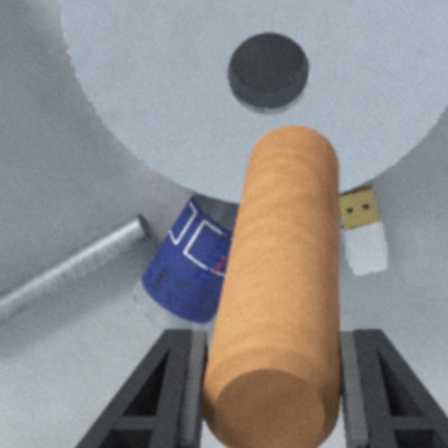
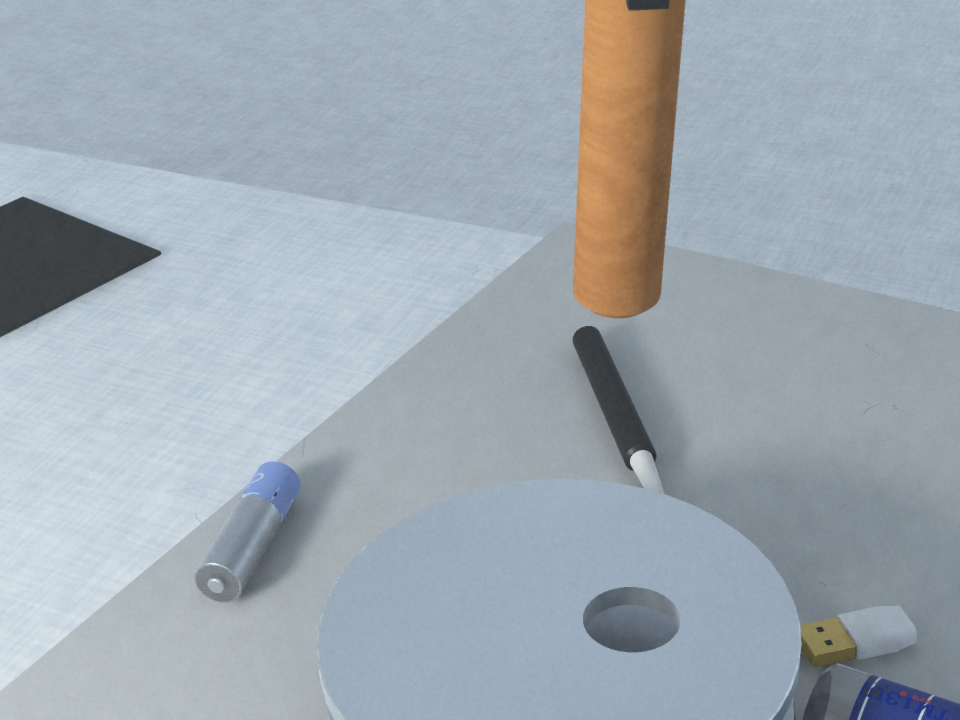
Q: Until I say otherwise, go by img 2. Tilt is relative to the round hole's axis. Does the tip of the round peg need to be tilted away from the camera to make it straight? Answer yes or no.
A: no
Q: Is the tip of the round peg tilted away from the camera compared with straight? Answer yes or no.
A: yes
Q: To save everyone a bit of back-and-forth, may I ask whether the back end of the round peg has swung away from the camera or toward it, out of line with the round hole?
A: Toward
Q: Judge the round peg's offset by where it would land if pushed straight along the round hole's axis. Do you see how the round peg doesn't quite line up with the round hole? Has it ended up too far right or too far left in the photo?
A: It's ended up too far left.
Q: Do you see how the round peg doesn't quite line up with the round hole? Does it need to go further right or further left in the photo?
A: It needs to go further right.
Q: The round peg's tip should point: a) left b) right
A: b
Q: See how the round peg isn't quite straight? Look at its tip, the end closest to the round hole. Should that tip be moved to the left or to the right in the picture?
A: Right
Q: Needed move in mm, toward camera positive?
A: 2.9 mm
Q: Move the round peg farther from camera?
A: No
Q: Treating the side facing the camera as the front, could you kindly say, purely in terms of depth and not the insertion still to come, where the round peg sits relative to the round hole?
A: Behind it
